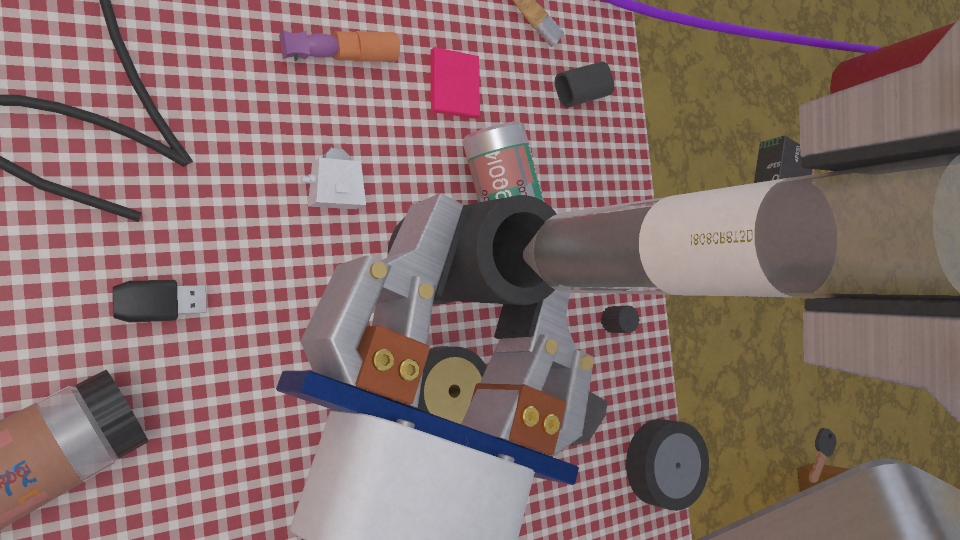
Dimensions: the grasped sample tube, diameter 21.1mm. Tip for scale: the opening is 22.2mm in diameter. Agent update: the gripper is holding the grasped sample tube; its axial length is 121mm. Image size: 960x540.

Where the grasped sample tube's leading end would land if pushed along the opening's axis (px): (521, 255)
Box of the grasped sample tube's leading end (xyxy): [522, 245, 538, 264]

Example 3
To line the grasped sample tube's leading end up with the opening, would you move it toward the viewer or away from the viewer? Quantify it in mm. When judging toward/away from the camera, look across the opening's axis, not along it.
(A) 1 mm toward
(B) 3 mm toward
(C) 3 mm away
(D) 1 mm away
D

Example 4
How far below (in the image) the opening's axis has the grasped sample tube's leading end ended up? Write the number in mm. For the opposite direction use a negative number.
+2
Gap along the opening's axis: 5 mm

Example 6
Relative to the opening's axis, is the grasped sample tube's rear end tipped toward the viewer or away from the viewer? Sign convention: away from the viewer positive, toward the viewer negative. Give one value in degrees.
-2

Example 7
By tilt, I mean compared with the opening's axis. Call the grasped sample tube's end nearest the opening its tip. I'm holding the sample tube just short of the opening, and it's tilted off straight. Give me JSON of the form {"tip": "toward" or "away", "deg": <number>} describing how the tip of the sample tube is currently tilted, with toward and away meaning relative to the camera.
{"tip": "away", "deg": 2}
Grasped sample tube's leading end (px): (530, 255)
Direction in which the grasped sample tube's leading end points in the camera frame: [-0.46, 0.02, 0.89]
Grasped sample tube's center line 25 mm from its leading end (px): (581, 251)
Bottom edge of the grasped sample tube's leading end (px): (531, 264)
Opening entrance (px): (525, 249)
